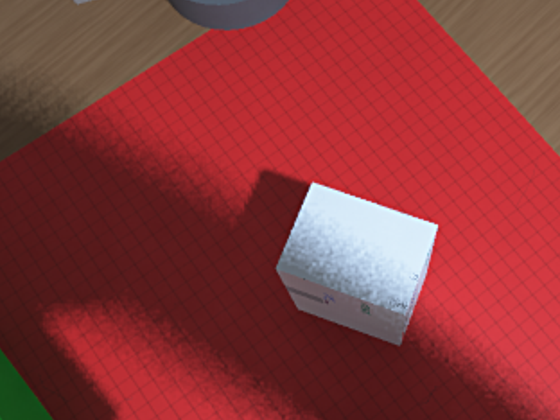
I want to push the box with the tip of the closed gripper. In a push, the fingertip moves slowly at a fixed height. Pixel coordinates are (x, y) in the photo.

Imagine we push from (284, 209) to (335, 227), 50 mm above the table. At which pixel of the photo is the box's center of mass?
(360, 271)

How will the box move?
It slides, and turns clockwise by about 15° (seen from above).
